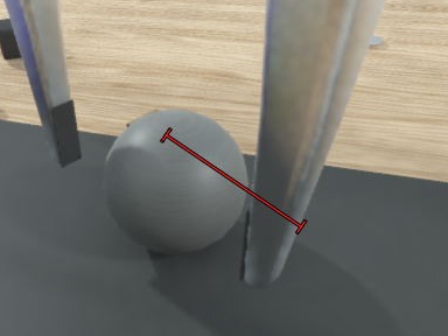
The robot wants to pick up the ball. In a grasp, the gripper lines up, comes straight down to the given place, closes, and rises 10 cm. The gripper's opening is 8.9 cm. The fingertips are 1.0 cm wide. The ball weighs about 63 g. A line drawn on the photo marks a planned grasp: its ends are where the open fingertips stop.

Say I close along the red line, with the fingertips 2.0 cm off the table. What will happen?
It slips out as the fingers close.
